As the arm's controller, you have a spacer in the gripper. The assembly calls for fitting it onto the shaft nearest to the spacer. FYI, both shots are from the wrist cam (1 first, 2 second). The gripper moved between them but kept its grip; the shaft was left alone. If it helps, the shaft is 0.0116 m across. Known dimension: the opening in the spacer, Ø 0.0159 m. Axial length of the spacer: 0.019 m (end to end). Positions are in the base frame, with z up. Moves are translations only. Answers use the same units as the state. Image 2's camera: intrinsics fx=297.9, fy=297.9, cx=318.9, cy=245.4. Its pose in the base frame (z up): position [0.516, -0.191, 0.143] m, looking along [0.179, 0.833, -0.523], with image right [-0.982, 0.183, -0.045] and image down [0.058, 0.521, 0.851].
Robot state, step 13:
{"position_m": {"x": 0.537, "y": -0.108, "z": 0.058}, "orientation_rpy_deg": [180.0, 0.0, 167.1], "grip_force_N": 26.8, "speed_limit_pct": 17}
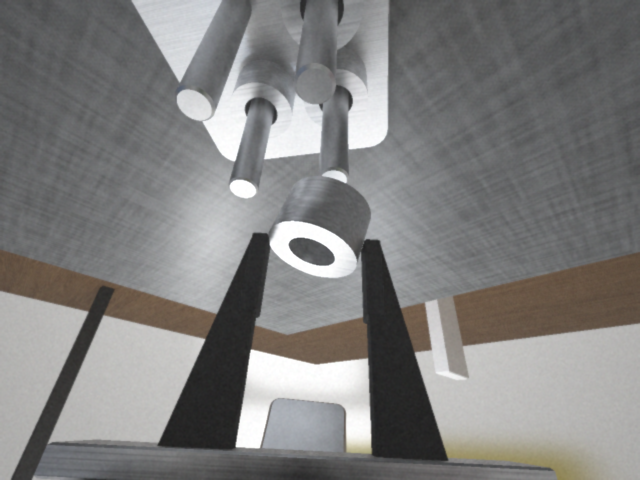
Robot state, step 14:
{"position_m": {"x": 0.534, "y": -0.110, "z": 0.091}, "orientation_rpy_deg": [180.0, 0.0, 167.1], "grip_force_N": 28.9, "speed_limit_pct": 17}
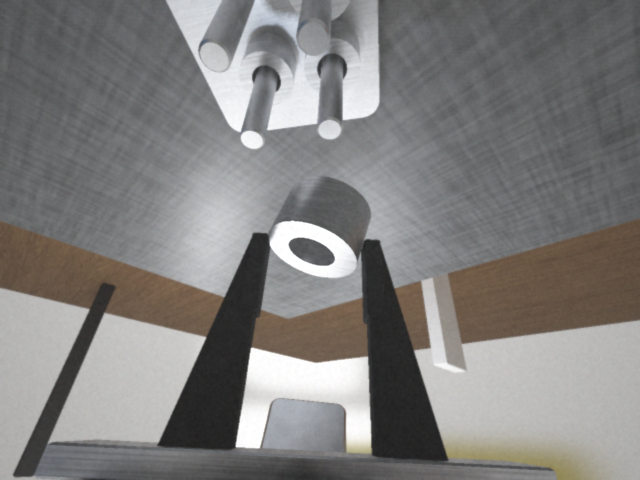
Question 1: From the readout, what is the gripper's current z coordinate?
0.091
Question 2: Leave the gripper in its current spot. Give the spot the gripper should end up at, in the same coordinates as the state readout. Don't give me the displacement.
{"x": 0.534, "y": -0.110, "z": 0.091}
